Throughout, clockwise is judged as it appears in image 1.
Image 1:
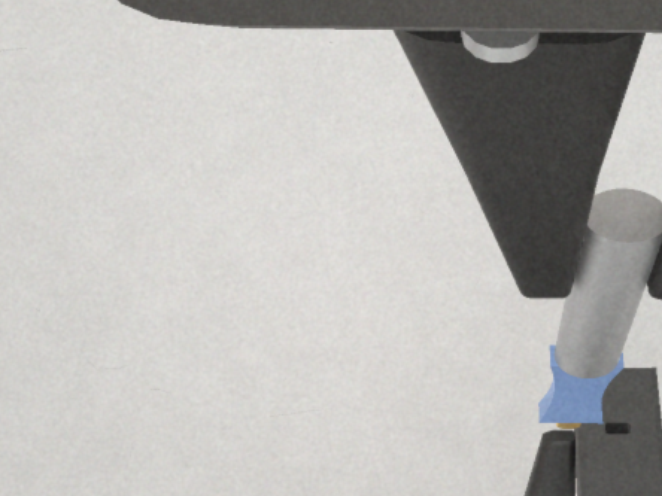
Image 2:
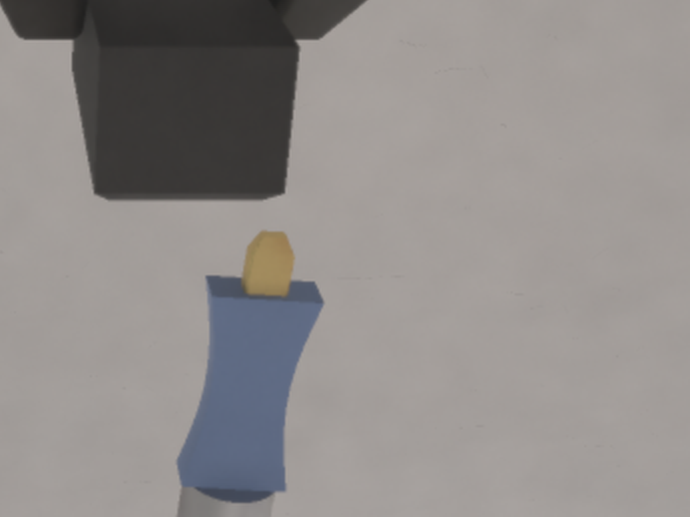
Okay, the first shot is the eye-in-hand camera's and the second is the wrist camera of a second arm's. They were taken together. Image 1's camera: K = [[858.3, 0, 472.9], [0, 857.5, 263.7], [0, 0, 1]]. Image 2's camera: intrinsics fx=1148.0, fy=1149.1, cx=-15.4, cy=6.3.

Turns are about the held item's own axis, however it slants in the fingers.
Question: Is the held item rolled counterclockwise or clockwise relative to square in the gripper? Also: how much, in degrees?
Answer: 0.0°
